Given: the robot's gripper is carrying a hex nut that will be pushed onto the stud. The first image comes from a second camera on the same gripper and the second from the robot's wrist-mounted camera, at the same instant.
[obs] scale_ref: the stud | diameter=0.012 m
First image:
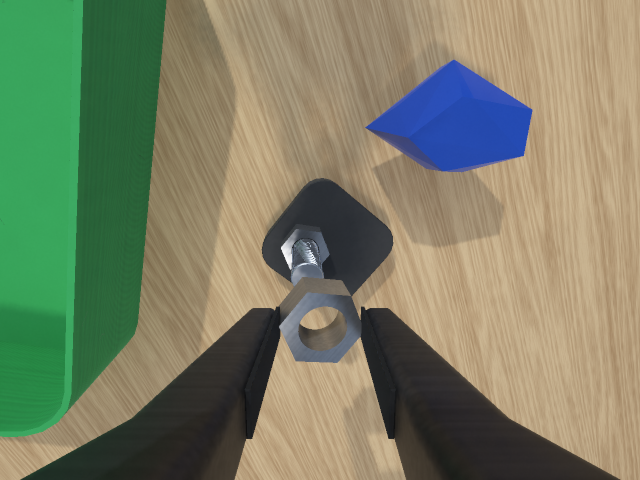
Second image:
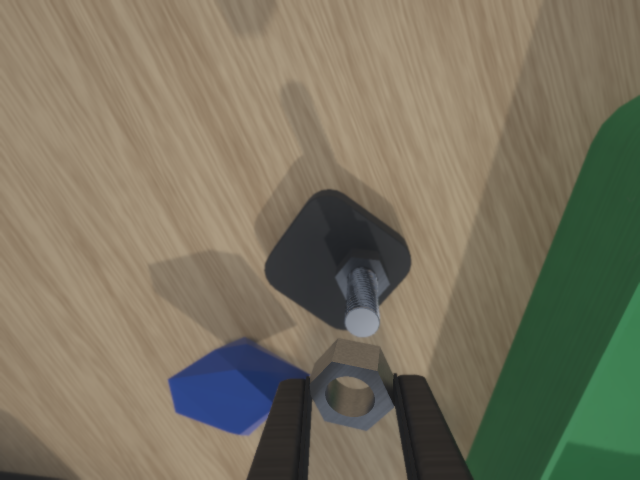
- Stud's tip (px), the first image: [307, 278]
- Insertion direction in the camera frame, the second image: [0.10, -0.34, 0.93]
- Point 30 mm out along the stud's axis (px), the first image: [310, 323]
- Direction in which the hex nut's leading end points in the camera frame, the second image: [0.20, -0.35, 0.92]
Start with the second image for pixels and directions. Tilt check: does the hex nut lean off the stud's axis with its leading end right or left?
Right
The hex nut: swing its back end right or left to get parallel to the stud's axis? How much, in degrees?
Right, 6°
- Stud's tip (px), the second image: [362, 323]
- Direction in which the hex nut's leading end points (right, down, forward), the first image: [-0.17, -0.27, 0.95]
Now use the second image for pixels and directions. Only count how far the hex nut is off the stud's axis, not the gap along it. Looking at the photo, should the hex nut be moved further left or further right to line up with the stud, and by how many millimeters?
Further right, 2.0 mm
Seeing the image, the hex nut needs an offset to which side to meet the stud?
The right
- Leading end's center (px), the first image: [316, 309]
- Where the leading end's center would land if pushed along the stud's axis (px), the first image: [313, 277]
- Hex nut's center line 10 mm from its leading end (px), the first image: [322, 328]
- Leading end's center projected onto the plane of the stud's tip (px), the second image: [356, 323]
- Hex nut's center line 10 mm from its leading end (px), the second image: [349, 396]
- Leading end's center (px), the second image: [354, 370]
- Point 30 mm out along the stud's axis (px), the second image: [361, 386]
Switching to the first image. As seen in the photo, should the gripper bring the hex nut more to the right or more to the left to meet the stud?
It should bring it more to the left.
